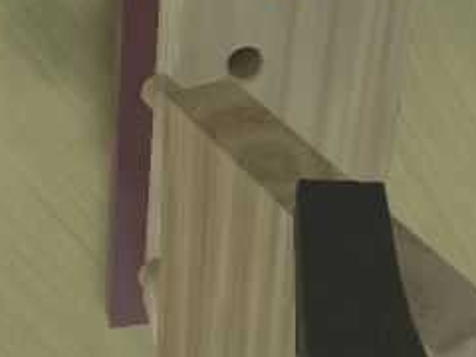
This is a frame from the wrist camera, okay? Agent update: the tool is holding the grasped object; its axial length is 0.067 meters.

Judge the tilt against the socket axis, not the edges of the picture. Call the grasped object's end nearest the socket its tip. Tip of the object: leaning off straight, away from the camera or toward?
Toward
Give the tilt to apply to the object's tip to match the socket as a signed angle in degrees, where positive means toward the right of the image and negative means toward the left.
+15.0°
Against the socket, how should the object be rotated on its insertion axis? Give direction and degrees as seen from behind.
Clockwise 2.5°
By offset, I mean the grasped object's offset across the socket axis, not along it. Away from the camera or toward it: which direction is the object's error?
Toward the camera.
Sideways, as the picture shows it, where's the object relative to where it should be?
Too far left
